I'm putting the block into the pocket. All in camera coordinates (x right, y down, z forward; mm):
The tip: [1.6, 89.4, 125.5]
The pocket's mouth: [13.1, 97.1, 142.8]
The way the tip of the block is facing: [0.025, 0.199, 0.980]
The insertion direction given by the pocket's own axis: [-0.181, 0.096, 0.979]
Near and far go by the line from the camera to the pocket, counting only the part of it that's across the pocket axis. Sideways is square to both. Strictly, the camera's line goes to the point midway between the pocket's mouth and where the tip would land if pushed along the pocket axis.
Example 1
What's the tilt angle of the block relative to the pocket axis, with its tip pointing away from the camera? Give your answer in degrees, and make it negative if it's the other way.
10
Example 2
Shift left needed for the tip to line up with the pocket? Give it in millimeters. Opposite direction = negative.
-11.2
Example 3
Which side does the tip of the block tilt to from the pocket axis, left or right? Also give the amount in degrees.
9° right
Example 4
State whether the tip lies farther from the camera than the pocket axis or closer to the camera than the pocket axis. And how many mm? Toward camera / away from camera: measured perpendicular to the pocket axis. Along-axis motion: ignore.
11.1 mm closer
